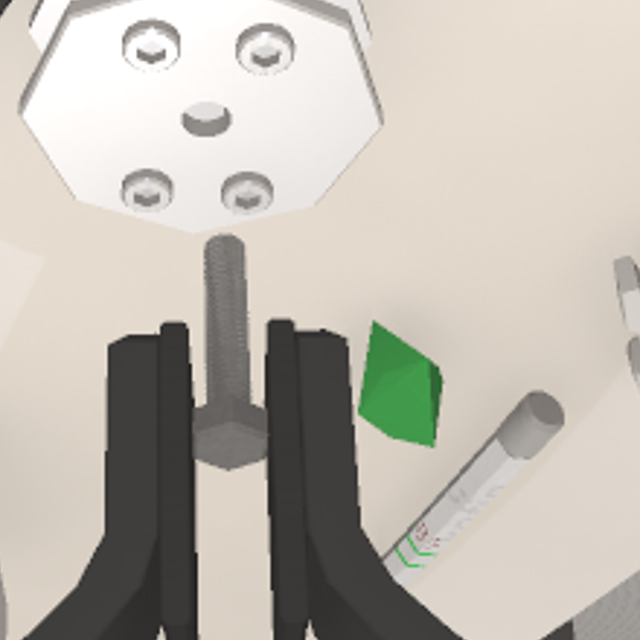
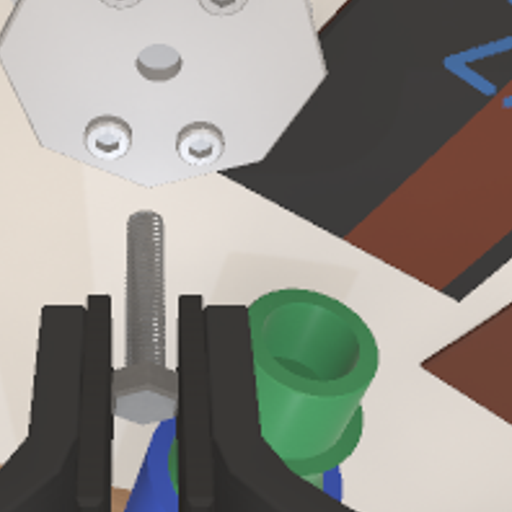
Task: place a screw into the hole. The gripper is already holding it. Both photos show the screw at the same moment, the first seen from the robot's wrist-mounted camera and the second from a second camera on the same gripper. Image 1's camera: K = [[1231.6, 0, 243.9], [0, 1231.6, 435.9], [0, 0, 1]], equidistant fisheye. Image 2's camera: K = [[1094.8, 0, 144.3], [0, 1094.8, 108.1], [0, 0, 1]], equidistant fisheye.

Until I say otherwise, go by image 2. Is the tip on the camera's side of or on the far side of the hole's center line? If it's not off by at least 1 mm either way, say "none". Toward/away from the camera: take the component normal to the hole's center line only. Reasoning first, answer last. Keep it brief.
Image 2: tip at (145, 221), hole at (159, 63)
Image 1: tip at (224, 247), hole at (206, 119)
Let g be the gap along the axis, d the offset away from image 2's camera, and s the offset to the right in image 2
s ≈ -1.6 mm
In image 2 it looks 16.9 mm out along the axis: 0.57 g + 0.82 d + 0.01 s = 16.9
In image 1 it looks 12.2 mm out along the axis: 0.71 g - 0.71 d + 0.02 s = 12.2
Solving: g = 22.3 mm, d = 5.1 mm
=> far side
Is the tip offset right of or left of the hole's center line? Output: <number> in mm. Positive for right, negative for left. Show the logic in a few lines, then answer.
Tip at (145, 221), hole at (159, 63)
Gap along the axis ≈ 22.3 mm
Pushed straight in, it lands at (145, 96)
Its miss has a component of 13.5 px left
Scale that way ≈ 8.25 px/mm
Offset = 13.5 / 8.25 = 1.6 mm
=> -1.6
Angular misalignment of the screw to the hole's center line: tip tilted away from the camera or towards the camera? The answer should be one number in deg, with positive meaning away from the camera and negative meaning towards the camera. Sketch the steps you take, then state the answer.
Tip at (145, 221)
20 mm back along its center line: (145, 377)
If it were straight, that would be at (145, 367)
The difference has a component of 11.0 px away from the camera
At about 6.57 px/mm, that's 11.0 / 6.57 = 1.7 mm
Its back end leans asin(1.7 / 20) = 5° that way, so its tip points towards the camera
=> -5
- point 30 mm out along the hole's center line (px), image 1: (210, 344)
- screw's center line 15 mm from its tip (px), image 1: (228, 370)
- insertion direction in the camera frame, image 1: [-0.03, -0.86, 0.50]
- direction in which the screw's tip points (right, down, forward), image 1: [-0.03, -0.82, 0.57]
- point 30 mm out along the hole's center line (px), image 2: (161, 238)
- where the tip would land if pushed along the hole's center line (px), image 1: (220, 86)
